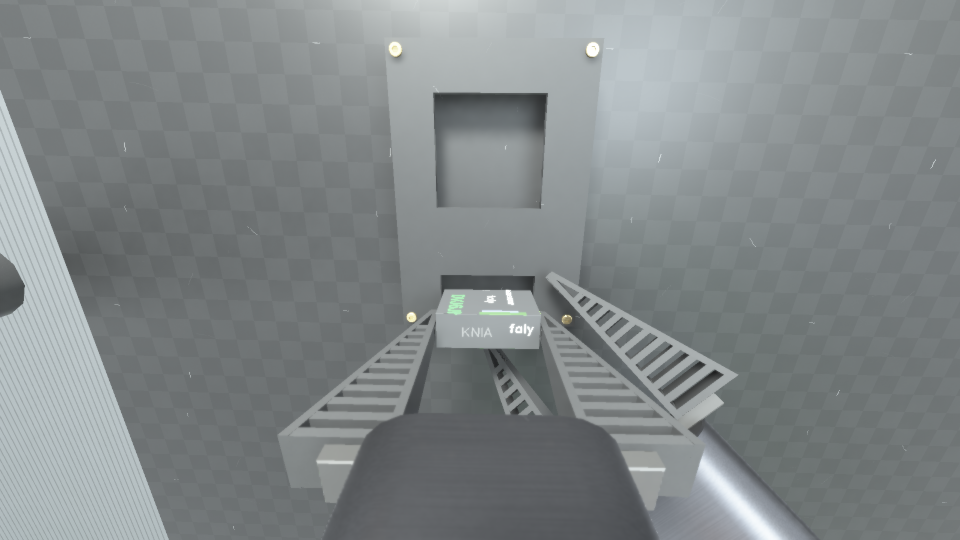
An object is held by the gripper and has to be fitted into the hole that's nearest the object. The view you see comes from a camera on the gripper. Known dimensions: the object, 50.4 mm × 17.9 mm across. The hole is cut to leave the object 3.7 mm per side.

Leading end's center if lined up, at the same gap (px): (487, 300)
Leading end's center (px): (487, 304)
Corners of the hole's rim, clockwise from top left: (440, 274), (535, 276), (532, 313), (441, 312)
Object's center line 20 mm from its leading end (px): (487, 317)
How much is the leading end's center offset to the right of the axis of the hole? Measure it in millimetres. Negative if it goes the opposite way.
-0.1
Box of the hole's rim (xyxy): [440, 274, 535, 313]
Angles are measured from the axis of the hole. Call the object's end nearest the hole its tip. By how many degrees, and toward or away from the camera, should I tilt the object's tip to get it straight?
3 degrees, toward the camera.
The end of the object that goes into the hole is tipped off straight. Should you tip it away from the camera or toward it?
toward
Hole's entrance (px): (487, 294)
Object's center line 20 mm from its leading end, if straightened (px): (487, 319)
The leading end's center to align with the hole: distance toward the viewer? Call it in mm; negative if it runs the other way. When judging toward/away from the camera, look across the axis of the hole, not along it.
2.2
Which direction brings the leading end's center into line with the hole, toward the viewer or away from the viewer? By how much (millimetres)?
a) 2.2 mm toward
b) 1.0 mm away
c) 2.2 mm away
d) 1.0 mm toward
a
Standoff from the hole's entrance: 9.7 mm
